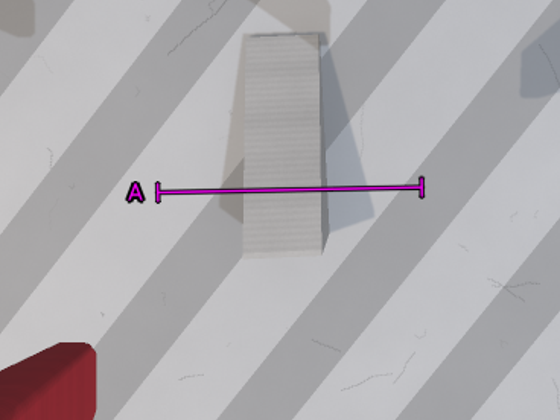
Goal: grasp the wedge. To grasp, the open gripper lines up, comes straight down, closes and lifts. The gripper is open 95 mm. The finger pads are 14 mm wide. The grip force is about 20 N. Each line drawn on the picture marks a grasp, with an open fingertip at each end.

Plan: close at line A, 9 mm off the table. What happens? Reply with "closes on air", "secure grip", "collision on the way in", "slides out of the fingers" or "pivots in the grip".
secure grip
